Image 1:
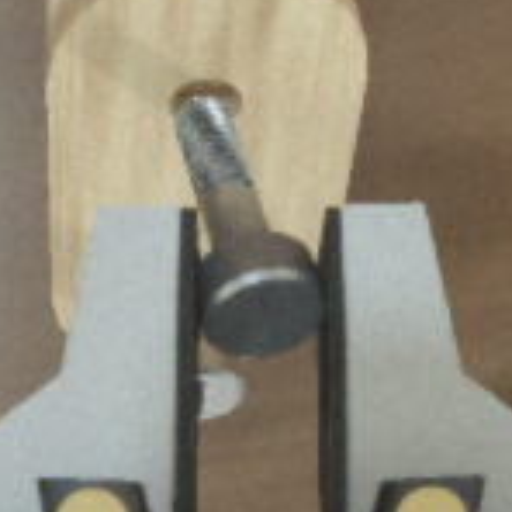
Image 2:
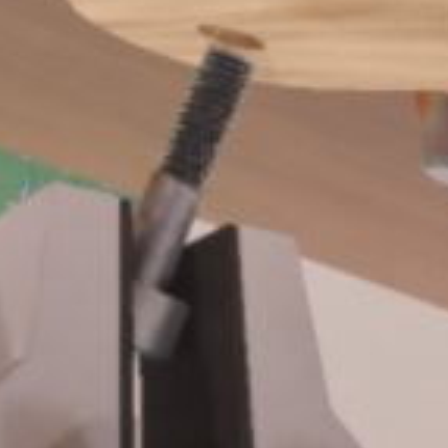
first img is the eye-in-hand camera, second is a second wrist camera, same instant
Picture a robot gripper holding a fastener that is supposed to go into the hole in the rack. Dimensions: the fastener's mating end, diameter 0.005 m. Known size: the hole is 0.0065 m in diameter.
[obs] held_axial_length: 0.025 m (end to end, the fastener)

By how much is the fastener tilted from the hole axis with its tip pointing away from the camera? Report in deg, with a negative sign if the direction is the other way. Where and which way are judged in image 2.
-3.6

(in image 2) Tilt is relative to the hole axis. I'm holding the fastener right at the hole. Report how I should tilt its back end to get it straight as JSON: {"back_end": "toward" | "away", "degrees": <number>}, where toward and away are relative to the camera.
{"back_end": "toward", "degrees": 3.6}
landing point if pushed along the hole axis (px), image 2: [236, 39]
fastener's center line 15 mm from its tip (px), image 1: [238, 231]
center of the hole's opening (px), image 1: [205, 104]
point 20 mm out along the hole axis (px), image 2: [176, 271]

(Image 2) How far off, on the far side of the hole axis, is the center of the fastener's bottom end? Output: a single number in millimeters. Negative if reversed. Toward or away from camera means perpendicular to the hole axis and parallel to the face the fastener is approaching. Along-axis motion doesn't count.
0.3

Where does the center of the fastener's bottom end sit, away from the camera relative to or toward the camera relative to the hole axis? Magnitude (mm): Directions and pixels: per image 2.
0.3 mm away
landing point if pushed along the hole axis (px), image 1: [199, 105]
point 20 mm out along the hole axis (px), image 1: [229, 286]
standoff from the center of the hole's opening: 1.5 mm
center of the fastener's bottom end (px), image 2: [232, 55]
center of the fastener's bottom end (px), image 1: [201, 117]
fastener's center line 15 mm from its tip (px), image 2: [163, 218]
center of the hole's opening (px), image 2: [231, 37]
